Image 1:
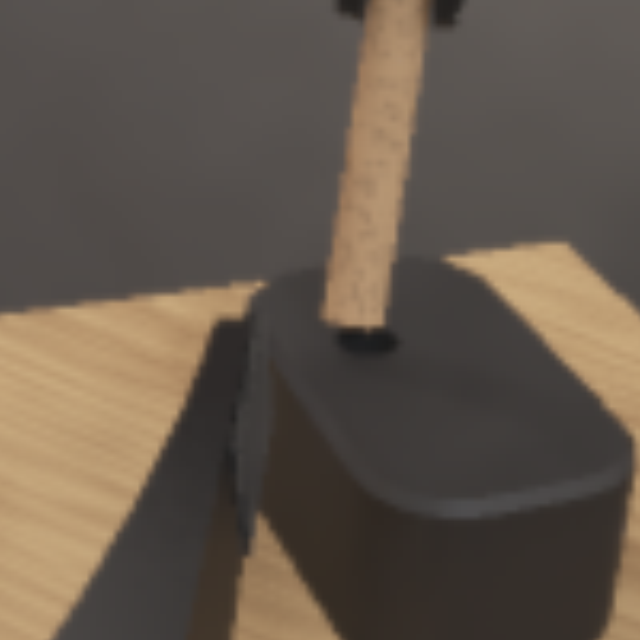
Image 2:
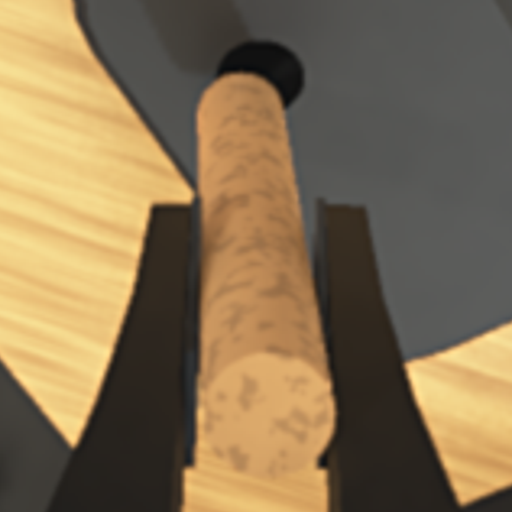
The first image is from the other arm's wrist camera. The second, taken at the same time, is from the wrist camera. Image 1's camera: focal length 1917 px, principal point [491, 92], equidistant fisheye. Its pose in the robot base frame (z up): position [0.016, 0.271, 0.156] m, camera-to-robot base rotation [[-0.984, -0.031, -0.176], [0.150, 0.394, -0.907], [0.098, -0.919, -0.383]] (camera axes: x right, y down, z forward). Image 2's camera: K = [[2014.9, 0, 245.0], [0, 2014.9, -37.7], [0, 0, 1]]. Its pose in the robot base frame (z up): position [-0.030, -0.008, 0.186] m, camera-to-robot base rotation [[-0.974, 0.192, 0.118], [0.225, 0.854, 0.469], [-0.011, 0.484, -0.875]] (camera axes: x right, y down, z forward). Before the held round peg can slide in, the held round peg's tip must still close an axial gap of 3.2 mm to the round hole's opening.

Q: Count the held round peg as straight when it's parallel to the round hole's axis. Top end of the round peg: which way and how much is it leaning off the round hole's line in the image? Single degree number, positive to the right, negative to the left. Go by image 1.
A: 4°
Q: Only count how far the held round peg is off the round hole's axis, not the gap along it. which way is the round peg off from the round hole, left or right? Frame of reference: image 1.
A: left
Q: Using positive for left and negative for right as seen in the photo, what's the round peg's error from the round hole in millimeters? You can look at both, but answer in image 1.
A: +1.8 mm
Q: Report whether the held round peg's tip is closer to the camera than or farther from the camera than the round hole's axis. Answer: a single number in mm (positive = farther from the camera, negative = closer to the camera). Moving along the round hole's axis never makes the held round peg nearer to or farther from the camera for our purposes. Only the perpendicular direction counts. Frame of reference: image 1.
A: -1.4
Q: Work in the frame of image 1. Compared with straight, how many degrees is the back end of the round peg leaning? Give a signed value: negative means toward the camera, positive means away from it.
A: +18°
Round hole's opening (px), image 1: [366, 339]
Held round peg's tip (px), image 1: [352, 320]
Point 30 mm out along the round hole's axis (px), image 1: [386, 103]
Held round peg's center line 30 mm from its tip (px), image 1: [391, 62]
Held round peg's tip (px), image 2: [240, 114]
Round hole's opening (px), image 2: [260, 78]
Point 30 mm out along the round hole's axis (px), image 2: [258, 305]
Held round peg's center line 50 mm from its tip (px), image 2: [261, 337]
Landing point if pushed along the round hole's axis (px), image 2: [241, 93]
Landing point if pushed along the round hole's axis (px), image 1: [351, 344]
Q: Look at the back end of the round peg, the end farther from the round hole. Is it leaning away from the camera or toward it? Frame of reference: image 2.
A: Toward it
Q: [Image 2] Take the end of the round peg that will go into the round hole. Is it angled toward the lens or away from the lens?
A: Away from the lens
